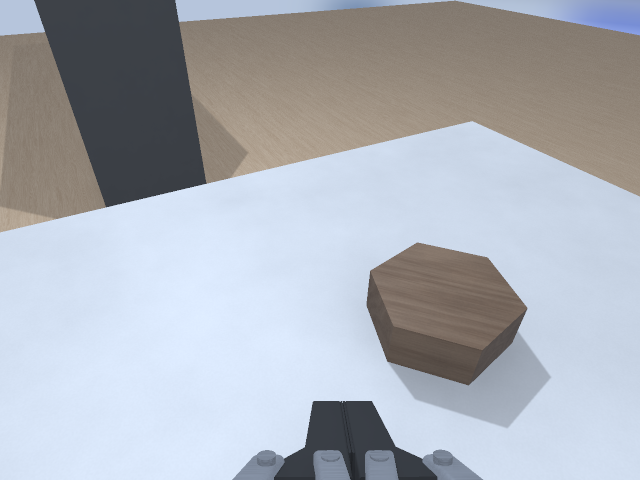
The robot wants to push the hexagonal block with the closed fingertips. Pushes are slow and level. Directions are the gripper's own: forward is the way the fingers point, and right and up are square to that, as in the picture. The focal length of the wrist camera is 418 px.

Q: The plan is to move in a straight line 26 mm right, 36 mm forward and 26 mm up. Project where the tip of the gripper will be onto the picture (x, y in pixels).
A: (400, 315)

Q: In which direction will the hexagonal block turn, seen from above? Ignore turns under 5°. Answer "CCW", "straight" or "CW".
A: CW
